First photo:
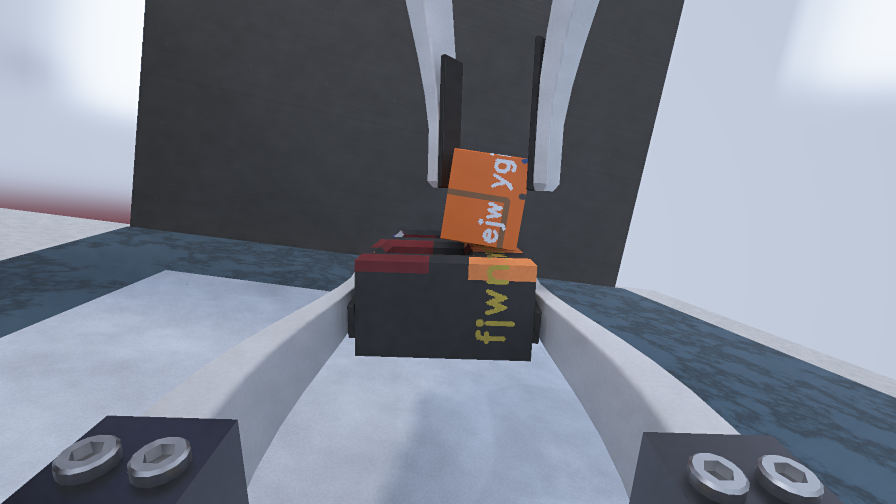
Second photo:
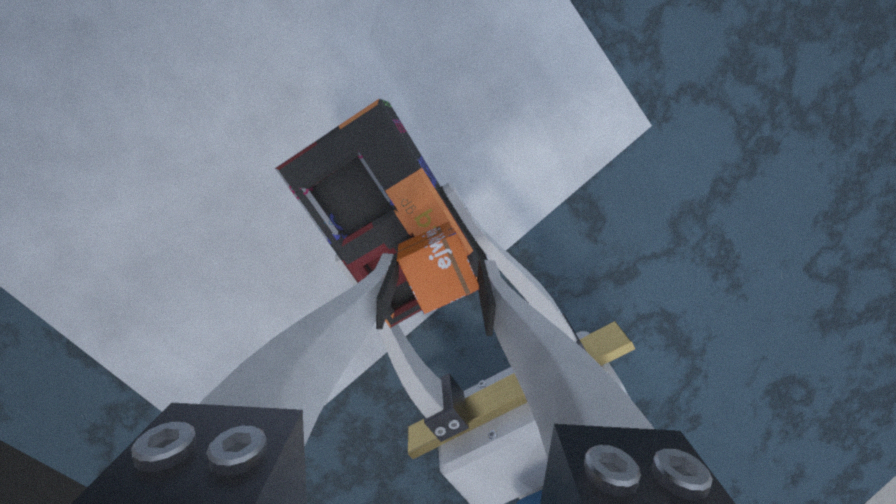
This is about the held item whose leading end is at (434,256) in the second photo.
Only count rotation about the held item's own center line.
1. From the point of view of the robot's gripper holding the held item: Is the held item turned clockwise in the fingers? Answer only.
no

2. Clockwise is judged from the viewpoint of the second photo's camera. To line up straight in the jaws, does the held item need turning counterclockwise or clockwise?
clockwise

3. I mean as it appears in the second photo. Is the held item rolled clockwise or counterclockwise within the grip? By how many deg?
28 degrees counterclockwise
